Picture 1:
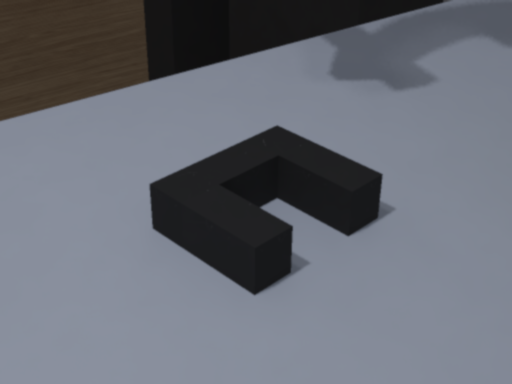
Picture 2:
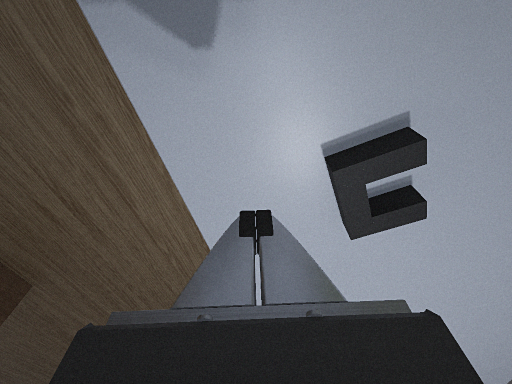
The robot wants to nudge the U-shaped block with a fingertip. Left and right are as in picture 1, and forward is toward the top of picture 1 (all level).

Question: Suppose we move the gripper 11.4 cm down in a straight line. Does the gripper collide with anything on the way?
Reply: No
